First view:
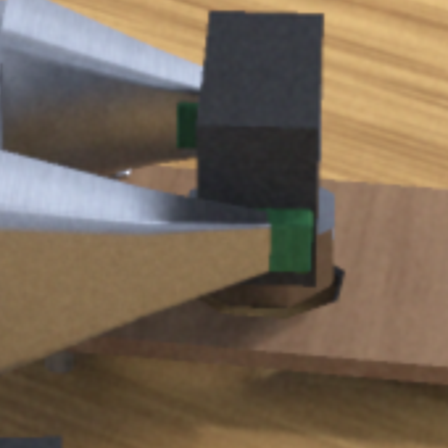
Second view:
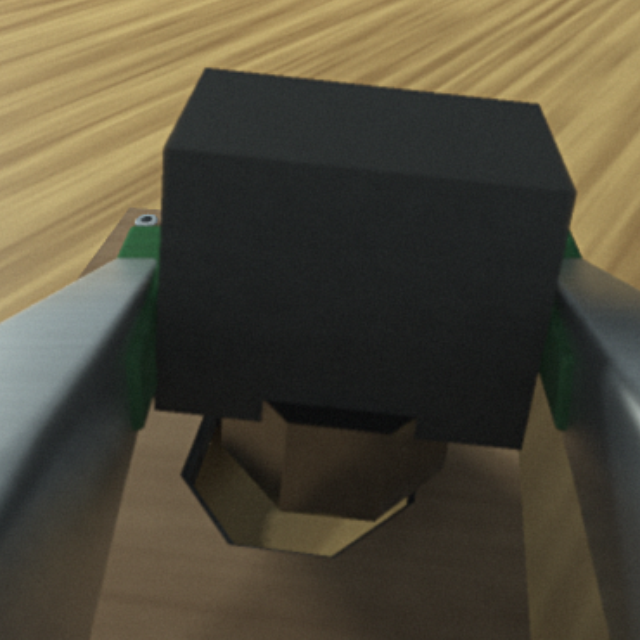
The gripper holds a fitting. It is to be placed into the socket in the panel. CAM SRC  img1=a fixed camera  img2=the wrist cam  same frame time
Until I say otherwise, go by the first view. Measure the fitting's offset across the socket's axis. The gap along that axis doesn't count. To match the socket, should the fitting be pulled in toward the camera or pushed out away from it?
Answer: Pushed out
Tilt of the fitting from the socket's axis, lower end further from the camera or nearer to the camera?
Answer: Further
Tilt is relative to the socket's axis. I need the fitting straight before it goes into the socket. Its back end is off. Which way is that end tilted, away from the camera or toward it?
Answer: Toward the camera.
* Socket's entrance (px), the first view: (264, 279)
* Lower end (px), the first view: (260, 269)
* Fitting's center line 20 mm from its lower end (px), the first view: (261, 173)
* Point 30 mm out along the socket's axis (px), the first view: (268, 127)
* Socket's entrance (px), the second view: (304, 449)
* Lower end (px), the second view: (333, 428)
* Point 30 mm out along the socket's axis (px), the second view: (300, 238)
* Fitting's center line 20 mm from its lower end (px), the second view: (350, 290)
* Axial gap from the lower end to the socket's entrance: 4 mm
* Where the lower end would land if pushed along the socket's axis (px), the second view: (334, 453)
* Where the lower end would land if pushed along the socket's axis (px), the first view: (260, 288)
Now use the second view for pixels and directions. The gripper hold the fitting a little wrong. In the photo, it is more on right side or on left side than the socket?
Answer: Right side
